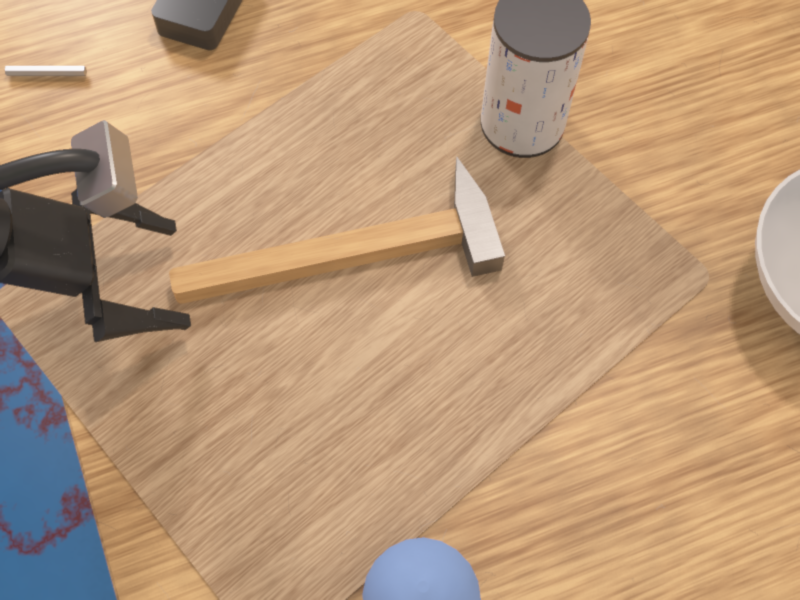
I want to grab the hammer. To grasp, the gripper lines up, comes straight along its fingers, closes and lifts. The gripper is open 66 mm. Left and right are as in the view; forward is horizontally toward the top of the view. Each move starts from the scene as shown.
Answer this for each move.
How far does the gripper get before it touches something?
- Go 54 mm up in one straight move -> All the way
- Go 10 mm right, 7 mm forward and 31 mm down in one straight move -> About 21 mm
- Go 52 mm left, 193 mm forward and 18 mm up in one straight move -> All the way
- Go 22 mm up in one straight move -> All the way
